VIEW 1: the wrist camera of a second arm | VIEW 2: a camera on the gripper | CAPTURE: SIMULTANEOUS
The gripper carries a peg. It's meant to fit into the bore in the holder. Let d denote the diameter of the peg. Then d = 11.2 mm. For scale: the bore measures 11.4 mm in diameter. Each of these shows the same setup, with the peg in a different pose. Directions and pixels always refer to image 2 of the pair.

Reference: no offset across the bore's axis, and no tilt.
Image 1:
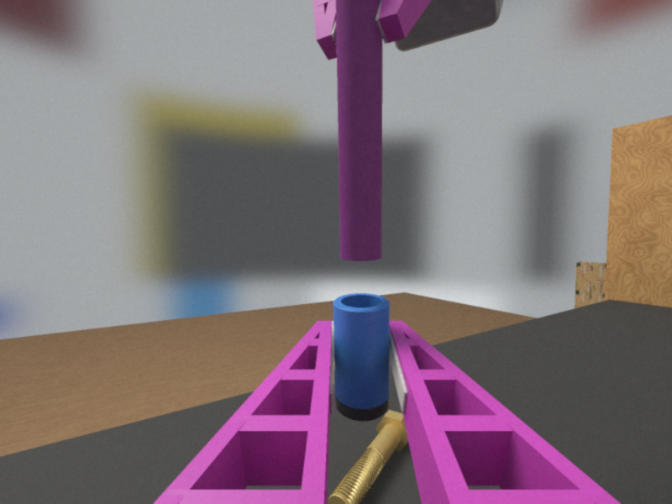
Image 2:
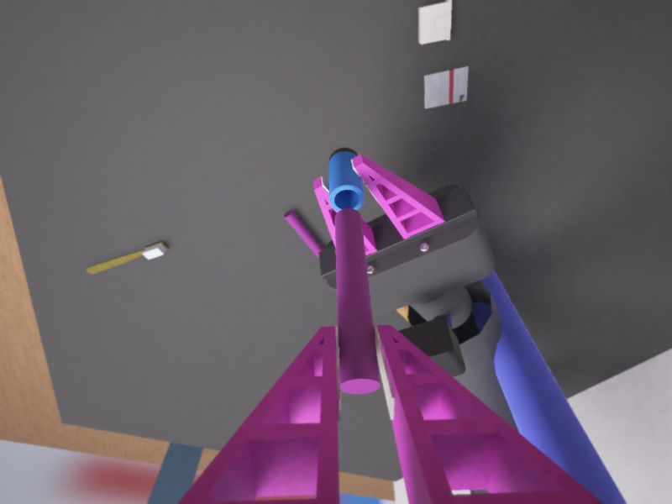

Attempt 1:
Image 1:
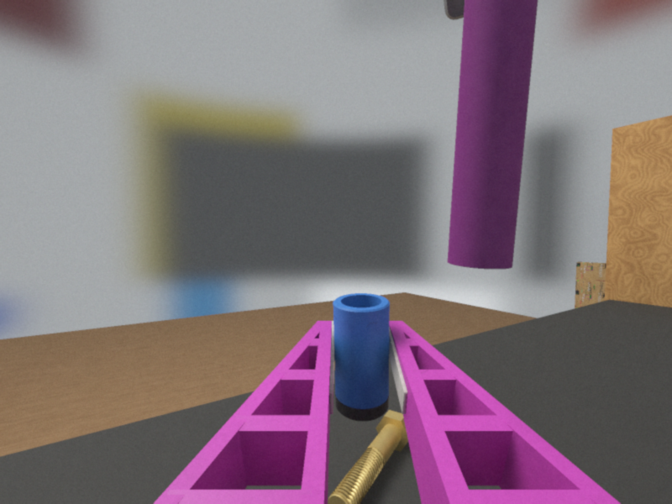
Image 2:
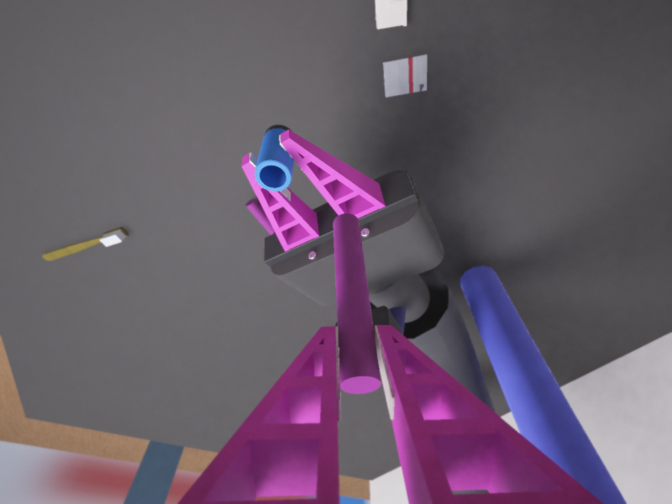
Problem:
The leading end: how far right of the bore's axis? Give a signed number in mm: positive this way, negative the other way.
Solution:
32.2
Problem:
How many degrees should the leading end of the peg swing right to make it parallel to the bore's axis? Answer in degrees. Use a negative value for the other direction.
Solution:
0
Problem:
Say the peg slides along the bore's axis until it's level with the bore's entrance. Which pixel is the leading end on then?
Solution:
(344, 200)
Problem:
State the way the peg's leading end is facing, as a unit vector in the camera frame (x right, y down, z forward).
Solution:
[-0.04, -0.70, 0.71]

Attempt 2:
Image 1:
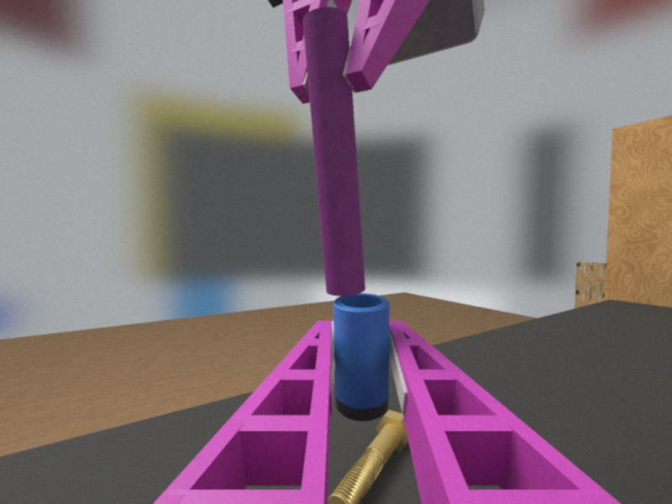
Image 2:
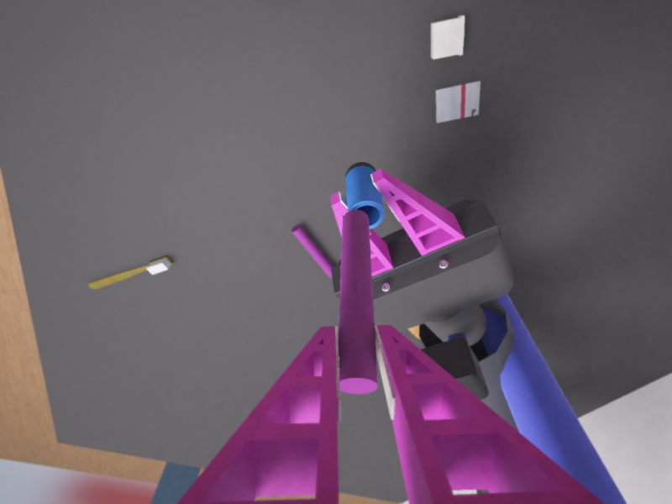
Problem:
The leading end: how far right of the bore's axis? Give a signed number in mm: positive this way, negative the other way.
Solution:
-4.8
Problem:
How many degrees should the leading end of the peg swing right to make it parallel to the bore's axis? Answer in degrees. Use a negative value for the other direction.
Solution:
-3
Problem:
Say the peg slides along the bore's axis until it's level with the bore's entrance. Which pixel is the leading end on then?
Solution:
(355, 216)
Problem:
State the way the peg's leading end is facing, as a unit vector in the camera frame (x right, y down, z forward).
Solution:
[0.03, -0.73, 0.68]

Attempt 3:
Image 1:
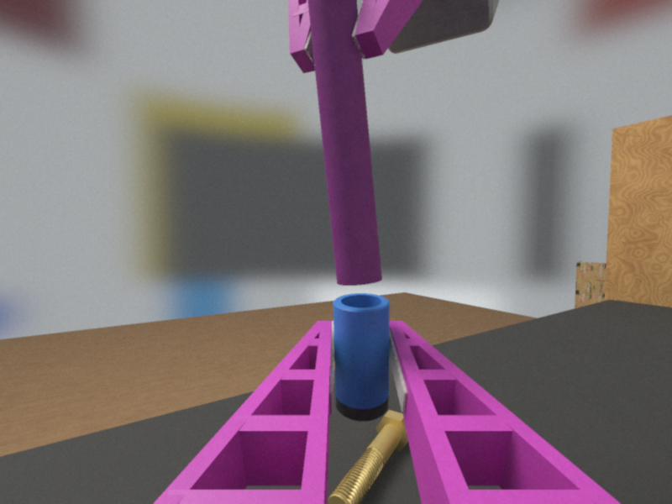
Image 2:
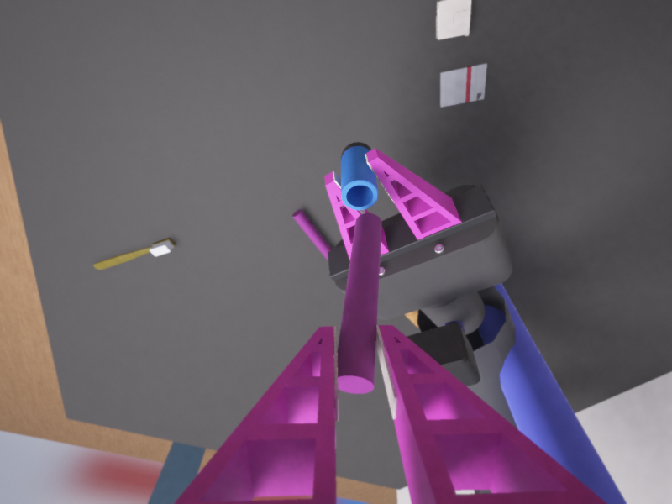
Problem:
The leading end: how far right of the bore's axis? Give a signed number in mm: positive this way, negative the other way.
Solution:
2.9
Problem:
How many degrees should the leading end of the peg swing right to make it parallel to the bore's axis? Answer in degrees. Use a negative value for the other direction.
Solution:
-7
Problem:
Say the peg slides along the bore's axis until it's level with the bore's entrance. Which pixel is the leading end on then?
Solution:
(367, 211)
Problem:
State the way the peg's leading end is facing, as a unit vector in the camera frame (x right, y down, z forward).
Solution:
[0.13, -0.70, 0.70]
